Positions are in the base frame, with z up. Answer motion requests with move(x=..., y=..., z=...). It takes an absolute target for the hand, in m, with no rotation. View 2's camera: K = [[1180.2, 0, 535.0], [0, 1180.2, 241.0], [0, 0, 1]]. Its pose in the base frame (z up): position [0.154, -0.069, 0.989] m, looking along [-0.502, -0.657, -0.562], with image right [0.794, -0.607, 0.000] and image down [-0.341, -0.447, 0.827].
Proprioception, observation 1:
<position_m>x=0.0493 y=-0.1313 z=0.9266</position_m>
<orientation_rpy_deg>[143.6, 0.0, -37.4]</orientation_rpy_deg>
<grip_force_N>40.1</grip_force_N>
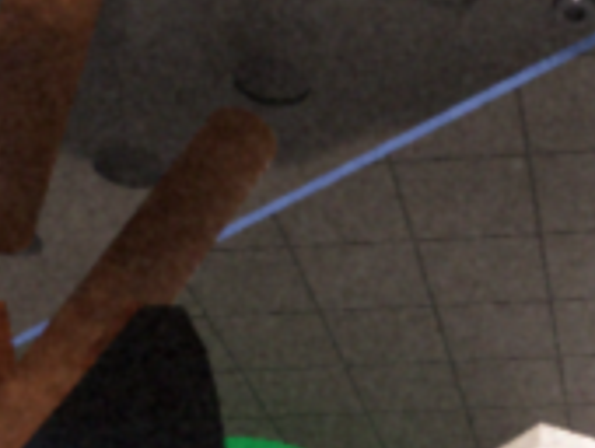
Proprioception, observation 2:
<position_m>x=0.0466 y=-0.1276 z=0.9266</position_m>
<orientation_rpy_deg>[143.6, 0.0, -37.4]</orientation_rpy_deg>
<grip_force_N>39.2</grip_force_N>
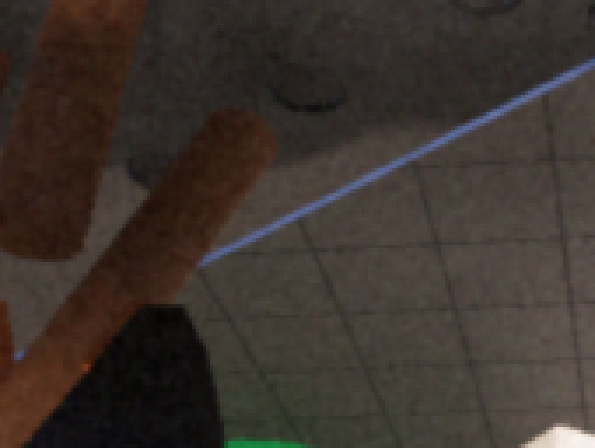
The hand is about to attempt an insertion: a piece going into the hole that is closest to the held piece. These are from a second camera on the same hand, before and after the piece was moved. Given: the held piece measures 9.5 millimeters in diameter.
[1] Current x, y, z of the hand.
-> x=0.0466 y=-0.1276 z=0.9266
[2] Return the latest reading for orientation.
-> [143.6, 0.0, -37.4]
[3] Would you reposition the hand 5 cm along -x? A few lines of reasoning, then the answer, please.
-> Now at x=0.0466 y=-0.1276 z=0.9266
Move by x=-0.0500 y=0.0000 z=0.0000
x: 0.0466 - 0.0500 = -0.0034
y: -0.1276 + 0.0000 = -0.1276
z: 0.9266 + 0.0000 = 0.9266
Answer: move(x=-0.0034, y=-0.1276, z=0.9266)
